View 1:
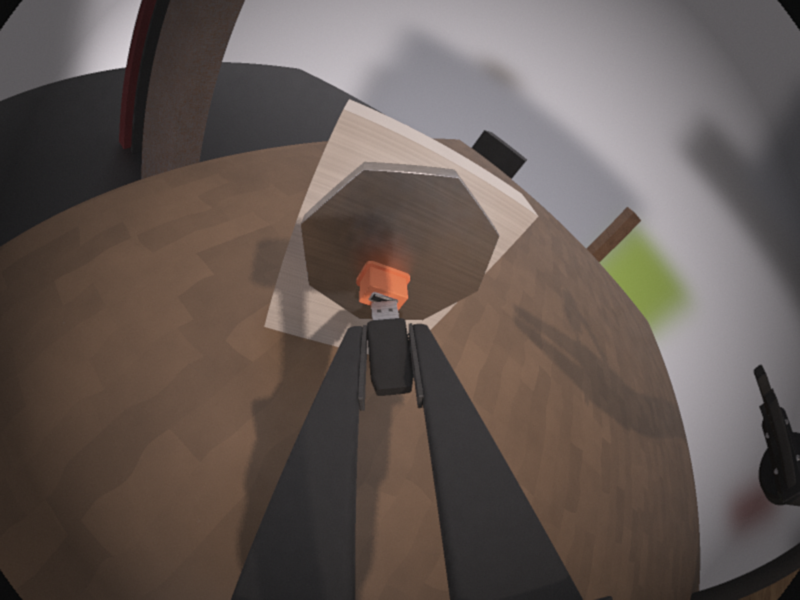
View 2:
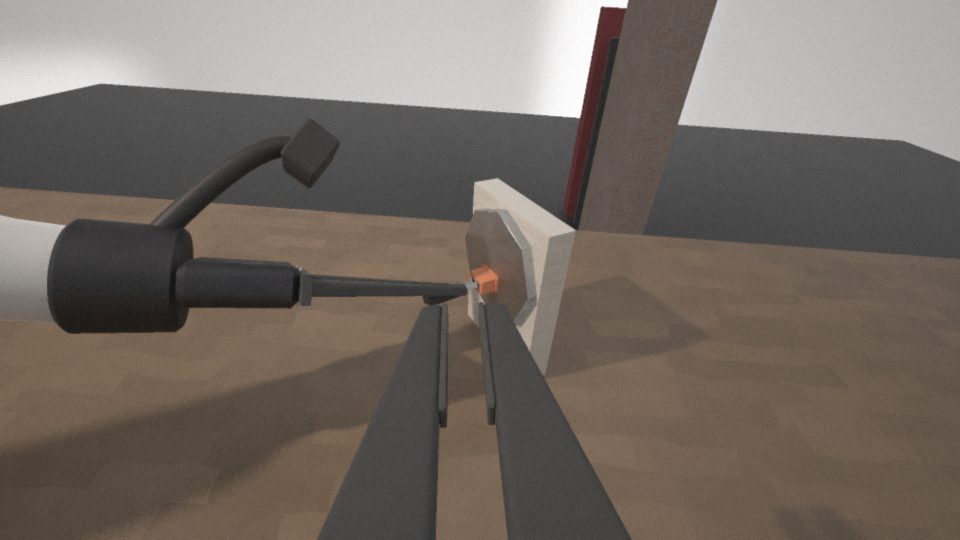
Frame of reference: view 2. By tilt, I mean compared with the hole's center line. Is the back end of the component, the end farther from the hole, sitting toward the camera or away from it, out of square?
Toward the camera

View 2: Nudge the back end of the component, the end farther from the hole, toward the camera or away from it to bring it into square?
Away from it

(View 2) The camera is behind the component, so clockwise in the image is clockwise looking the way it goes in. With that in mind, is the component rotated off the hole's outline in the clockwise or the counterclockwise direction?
It's rotated off in the counterclockwise direction.

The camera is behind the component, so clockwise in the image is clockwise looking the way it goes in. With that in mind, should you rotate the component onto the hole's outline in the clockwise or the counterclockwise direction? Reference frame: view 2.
Rotate it in the clockwise direction.

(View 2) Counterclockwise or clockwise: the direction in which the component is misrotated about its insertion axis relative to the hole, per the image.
counterclockwise

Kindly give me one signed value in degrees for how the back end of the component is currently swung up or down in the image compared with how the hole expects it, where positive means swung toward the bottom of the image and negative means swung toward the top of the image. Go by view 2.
+2.5°
